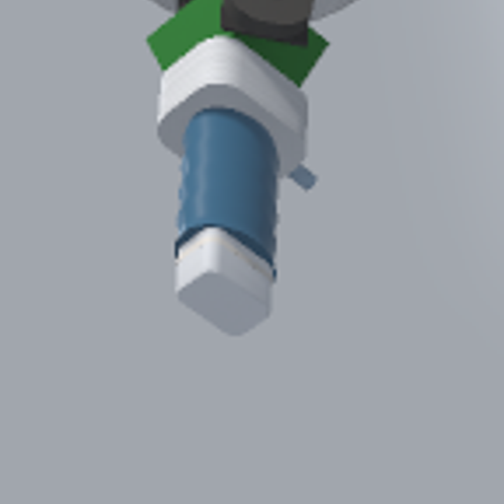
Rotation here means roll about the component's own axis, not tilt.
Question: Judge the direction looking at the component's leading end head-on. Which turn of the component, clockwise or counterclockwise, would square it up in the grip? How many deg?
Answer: Counterclockwise, 29.8 degrees
